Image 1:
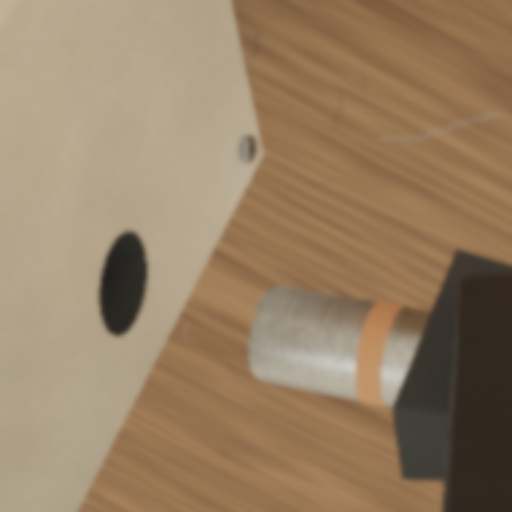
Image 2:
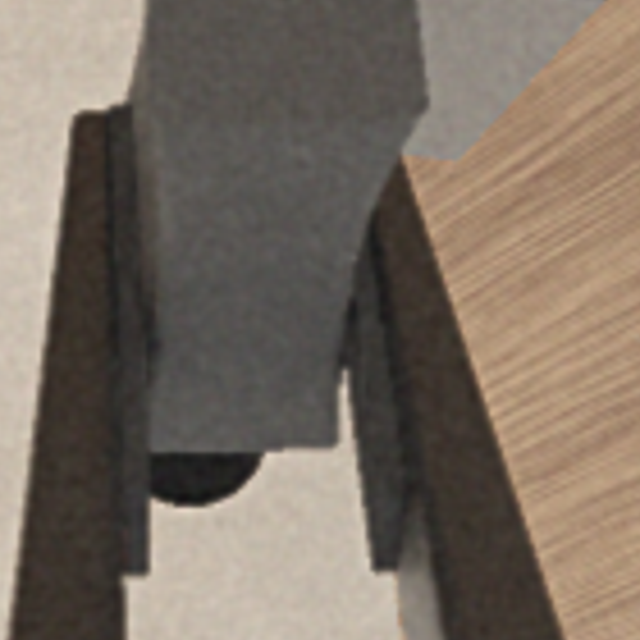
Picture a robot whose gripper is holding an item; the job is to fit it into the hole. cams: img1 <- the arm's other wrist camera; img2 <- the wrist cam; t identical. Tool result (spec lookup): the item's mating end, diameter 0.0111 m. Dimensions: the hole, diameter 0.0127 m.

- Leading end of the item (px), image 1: (268, 332)
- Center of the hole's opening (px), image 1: (124, 283)
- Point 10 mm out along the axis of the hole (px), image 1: (201, 295)
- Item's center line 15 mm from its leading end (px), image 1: (395, 355)
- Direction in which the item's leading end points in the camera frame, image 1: [-0.94, -0.10, 0.31]
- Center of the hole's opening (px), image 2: (187, 426)
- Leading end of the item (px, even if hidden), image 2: (215, 366)
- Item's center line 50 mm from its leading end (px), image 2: (253, 42)
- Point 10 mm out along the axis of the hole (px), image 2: (189, 377)
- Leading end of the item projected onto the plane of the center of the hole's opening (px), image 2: (209, 461)
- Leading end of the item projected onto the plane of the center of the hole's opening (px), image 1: (117, 309)

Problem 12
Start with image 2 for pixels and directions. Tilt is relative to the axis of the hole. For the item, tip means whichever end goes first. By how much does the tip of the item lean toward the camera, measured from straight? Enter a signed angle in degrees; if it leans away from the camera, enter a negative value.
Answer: -2°

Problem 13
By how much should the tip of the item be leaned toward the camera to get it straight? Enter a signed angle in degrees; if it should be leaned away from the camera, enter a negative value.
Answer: 2°

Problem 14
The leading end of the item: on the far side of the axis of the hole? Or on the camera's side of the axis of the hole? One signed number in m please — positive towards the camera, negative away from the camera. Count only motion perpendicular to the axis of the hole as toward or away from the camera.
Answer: 0.003

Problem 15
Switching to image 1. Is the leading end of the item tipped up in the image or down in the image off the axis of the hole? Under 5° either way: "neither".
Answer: neither
